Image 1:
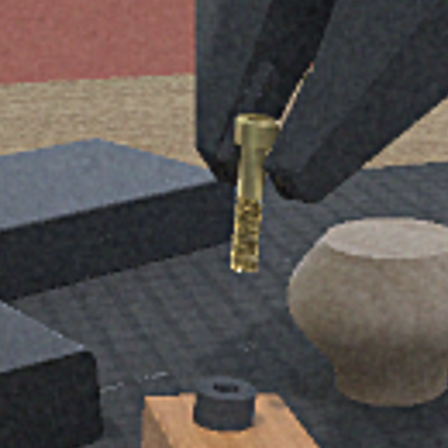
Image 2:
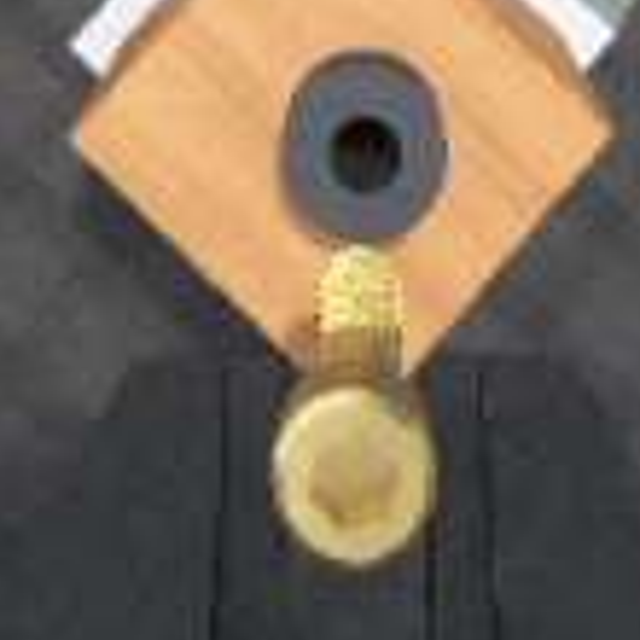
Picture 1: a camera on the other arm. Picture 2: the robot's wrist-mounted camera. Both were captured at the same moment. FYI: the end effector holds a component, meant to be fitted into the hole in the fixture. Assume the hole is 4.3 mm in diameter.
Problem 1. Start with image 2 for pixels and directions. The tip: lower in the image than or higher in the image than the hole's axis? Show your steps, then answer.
Tip at [358, 288], hole at [364, 155]
Gap along the axis ≈ 19.2 mm
Pushed straight in, it lands at [357, 181]
Its miss has a component of 26.1 px toward the bottom of the picture
Scale that way ≈ 18.34 px/mm
Offset = 26.1 / 18.34 = 1.4 mm
Final answer: lower
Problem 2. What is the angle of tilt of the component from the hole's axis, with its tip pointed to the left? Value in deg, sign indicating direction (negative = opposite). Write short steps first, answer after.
Tip at [358, 288]
20 mm back along its center line: [354, 456]
If it were straight, that would be at [361, 455]
The difference has a component of 7.3 px to the left
At about 25.88 px/mm, that's 7.3 / 25.88 = 0.3 mm
Its back end leans asin(0.3 / 20) = 1° that way, so its tip points to the right
Final answer: -1
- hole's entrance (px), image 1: [226, 388]
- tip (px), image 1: [243, 268]
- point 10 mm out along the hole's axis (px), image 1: [230, 327]
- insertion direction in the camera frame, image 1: [-0.14, 0.89, 0.43]
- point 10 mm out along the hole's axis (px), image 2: [366, 204]
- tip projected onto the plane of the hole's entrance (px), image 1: [233, 386]
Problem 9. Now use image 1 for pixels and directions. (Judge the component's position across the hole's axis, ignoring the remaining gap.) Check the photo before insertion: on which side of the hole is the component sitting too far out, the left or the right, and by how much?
The right, 1.1 mm
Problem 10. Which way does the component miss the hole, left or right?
right
